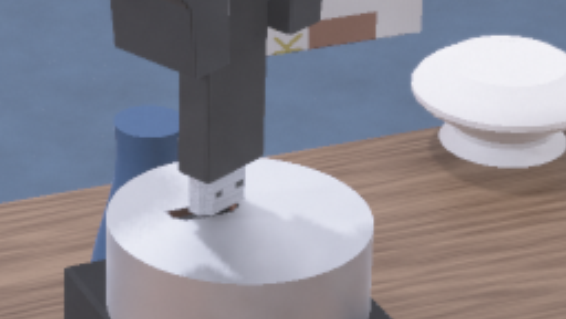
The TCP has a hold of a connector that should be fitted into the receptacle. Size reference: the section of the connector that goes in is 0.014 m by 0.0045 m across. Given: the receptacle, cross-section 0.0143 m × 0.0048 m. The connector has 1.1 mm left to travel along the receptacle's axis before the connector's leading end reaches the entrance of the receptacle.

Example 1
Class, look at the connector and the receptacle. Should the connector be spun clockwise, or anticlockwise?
clockwise
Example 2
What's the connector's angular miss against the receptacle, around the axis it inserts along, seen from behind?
24 degrees counterclockwise
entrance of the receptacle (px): (203, 210)
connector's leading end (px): (220, 203)
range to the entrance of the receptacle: 55.2 cm
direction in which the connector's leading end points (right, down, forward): [0.05, 0.91, 0.41]
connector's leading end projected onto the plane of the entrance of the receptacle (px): (220, 208)
